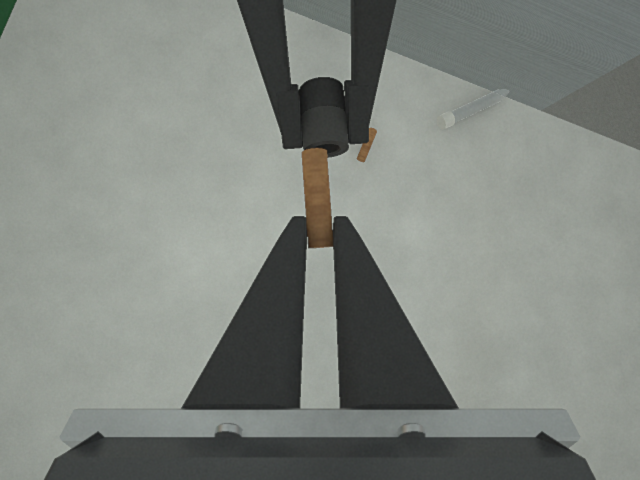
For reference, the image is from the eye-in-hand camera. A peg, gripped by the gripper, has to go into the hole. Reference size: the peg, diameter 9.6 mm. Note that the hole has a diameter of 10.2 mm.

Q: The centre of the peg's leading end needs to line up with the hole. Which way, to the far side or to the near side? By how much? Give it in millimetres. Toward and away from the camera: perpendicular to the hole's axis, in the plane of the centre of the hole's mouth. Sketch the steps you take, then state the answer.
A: Leading end at [314, 152], hole at [326, 149]
Gap along the axis ≈ 0.5 mm
Pushed straight in, it lands at [314, 151]
Its miss has a component of 0.1 px to the far side
Scale that way ≈ 0.99 px/mm
Offset = 0.1 / 0.99 = 0.1 mm
So: near side, 0.1 mm
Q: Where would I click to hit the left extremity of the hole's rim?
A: [312, 151]
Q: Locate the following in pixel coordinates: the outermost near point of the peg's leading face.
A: [313, 148]
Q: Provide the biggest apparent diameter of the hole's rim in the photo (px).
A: 27 px
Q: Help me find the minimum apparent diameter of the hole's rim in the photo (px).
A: 10 px
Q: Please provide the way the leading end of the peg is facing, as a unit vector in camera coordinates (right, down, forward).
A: [-0.07, -1.00, 0.05]
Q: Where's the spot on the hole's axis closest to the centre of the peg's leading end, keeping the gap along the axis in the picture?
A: [326, 151]
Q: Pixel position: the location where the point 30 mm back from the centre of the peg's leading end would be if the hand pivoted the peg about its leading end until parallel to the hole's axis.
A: [320, 231]
